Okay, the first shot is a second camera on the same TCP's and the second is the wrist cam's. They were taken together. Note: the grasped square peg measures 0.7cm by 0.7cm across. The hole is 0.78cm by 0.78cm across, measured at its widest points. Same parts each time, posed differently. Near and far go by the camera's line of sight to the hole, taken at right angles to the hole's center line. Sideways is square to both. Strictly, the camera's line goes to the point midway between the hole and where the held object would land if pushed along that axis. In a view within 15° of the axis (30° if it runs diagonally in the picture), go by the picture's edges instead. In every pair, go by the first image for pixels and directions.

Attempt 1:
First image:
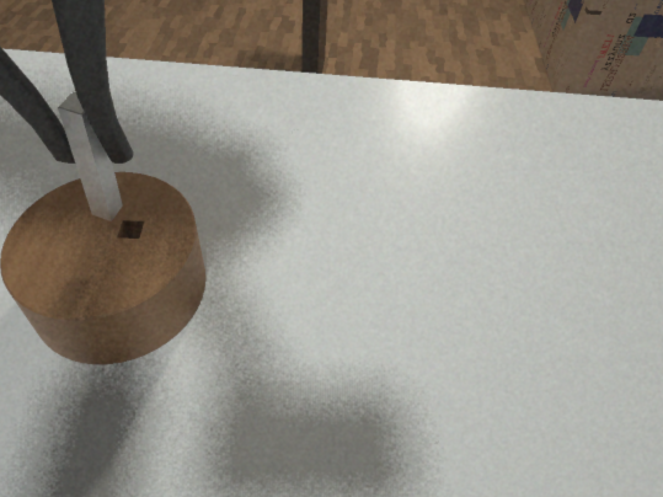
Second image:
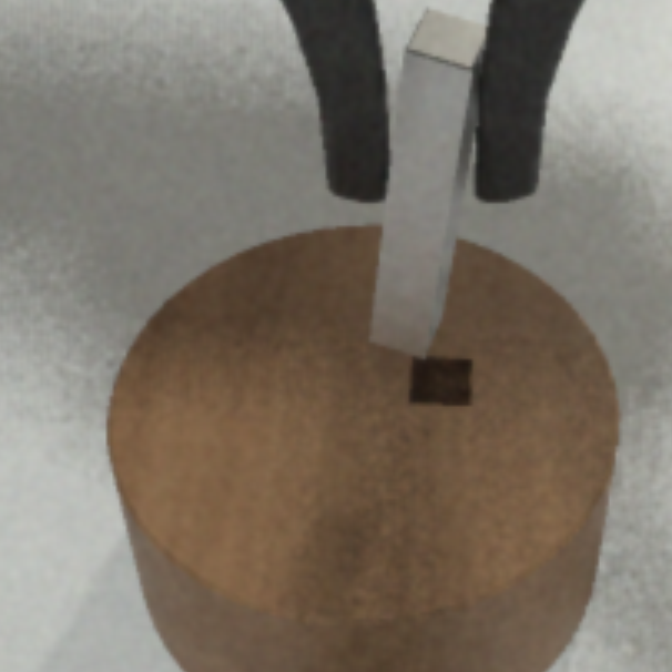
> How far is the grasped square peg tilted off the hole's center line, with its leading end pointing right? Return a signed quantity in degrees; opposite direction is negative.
-3

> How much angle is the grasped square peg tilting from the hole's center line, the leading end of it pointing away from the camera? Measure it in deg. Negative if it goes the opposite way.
6

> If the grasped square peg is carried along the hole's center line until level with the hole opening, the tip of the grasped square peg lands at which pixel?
(116, 234)

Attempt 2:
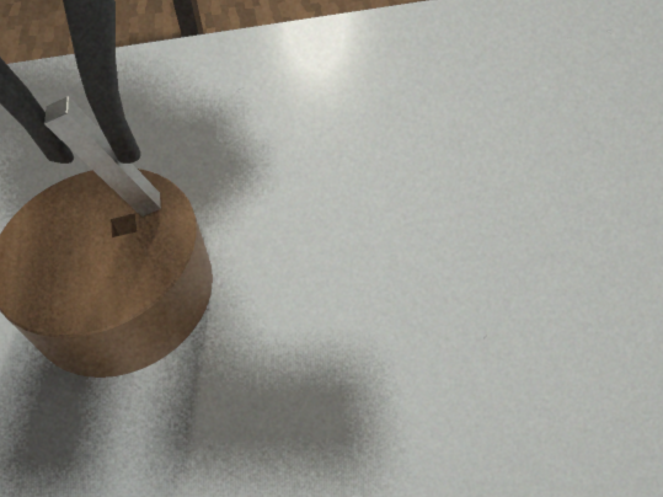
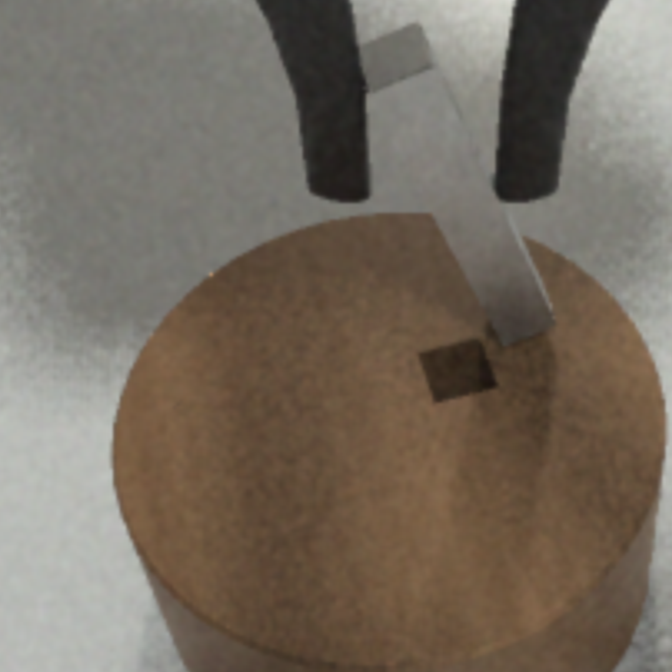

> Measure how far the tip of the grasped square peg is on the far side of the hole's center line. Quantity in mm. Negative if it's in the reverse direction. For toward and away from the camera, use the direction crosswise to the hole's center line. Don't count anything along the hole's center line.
2

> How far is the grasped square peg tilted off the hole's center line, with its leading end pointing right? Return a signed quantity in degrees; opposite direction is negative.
16

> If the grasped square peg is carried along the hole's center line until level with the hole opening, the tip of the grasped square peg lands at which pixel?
(152, 207)

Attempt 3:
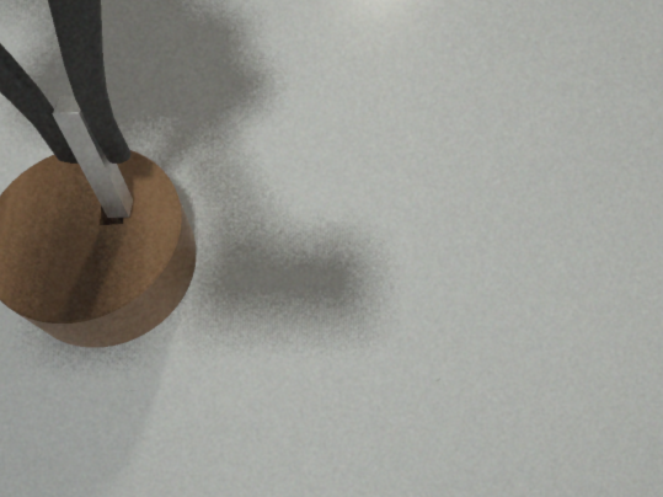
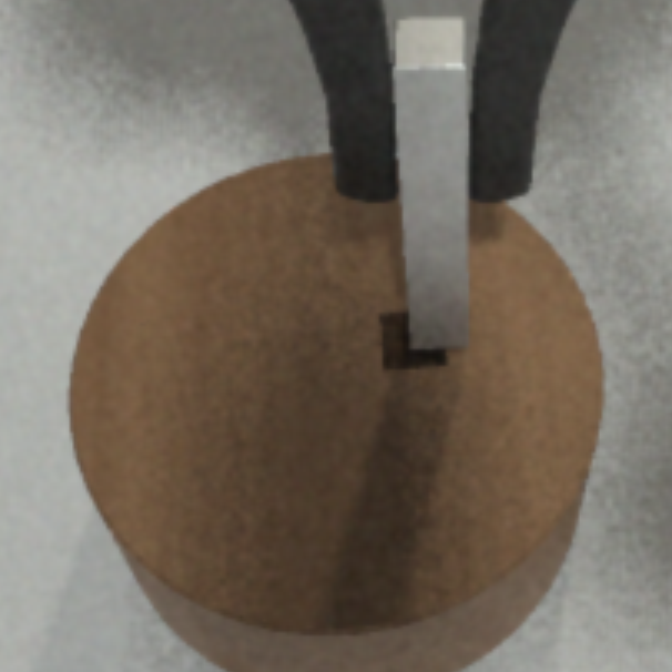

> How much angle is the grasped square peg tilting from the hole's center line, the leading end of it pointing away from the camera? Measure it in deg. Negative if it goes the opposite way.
-8

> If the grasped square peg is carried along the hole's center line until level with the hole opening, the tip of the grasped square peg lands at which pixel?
(122, 211)

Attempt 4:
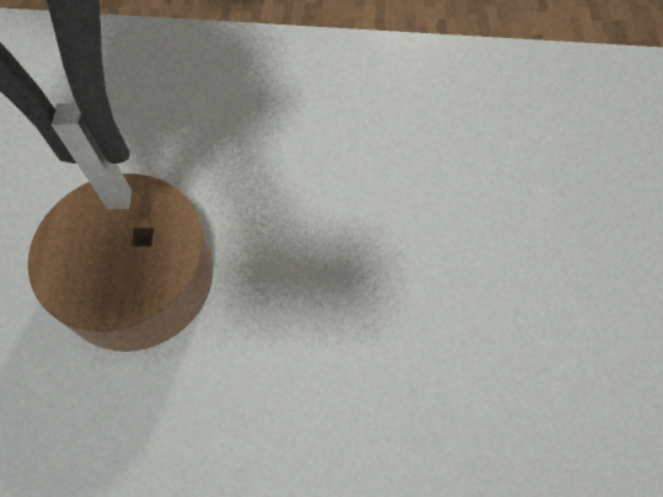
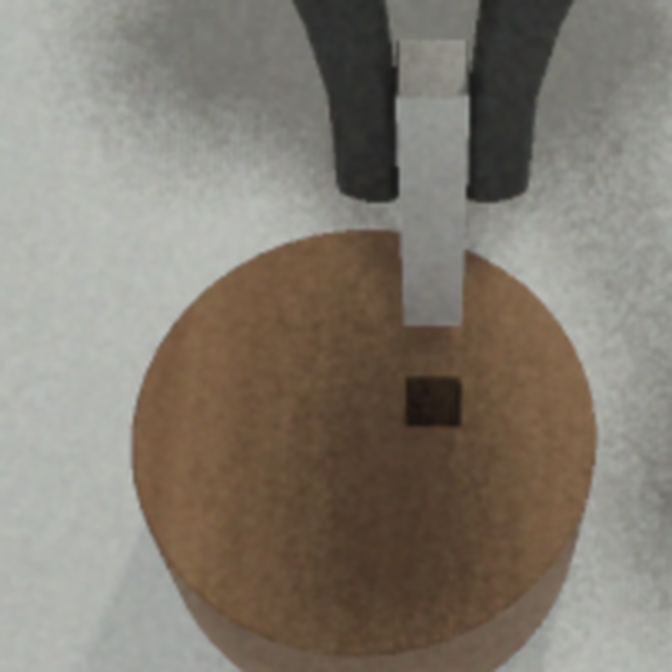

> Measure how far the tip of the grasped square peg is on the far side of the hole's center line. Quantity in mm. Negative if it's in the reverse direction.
0

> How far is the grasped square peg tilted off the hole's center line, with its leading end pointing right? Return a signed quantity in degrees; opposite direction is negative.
0

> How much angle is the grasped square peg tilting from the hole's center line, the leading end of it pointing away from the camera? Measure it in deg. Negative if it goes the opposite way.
0

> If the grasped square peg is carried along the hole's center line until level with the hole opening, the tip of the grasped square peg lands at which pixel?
(142, 237)
